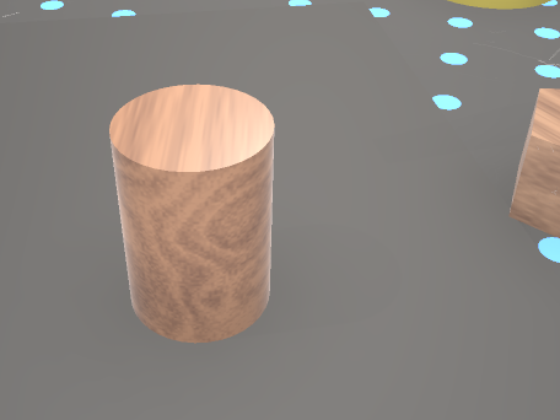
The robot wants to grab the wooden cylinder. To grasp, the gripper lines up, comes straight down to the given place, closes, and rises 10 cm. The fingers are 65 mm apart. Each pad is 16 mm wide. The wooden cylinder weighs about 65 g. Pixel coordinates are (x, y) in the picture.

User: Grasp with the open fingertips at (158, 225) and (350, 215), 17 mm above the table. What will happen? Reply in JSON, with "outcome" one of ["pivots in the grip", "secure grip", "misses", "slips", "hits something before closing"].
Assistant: {"outcome": "hits something before closing"}
